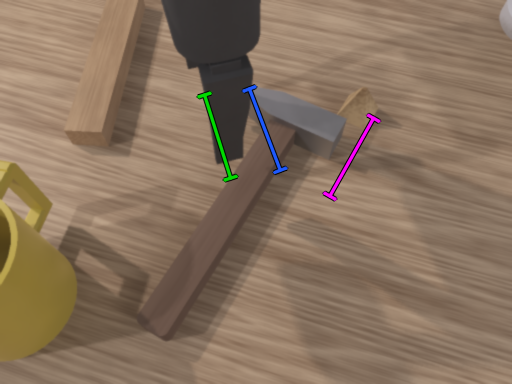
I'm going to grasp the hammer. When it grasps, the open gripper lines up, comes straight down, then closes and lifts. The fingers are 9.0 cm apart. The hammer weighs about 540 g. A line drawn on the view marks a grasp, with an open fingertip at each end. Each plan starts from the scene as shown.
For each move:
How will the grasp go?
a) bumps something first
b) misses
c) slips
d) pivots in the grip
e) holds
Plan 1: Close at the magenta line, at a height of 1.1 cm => a
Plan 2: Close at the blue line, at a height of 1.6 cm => a
